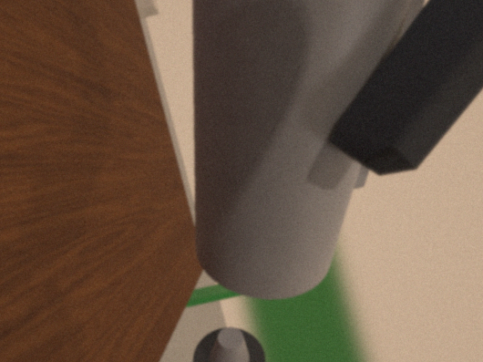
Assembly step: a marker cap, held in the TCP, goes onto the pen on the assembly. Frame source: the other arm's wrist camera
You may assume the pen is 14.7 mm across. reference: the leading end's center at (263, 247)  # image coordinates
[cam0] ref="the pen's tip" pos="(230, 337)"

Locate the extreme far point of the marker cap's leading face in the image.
(264, 208)
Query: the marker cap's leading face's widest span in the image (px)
135 px
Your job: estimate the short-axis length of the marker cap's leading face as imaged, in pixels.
91 px
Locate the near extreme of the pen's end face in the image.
(229, 348)
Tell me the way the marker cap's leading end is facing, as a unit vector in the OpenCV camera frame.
[-0.08, 0.80, 0.59]
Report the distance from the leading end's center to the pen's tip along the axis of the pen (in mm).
18.8 mm
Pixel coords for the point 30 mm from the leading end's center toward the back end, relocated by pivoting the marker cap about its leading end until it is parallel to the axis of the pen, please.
(290, 16)
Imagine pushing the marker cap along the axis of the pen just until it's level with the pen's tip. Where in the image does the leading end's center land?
(253, 328)
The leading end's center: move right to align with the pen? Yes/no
No
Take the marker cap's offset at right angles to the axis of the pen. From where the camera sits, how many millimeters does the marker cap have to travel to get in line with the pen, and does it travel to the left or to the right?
3.9 mm, to the left
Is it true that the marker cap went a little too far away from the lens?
Yes
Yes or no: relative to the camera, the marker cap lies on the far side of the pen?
Yes
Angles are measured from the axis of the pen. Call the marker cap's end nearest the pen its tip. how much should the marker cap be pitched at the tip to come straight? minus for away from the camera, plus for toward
+2°
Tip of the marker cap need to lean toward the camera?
Yes
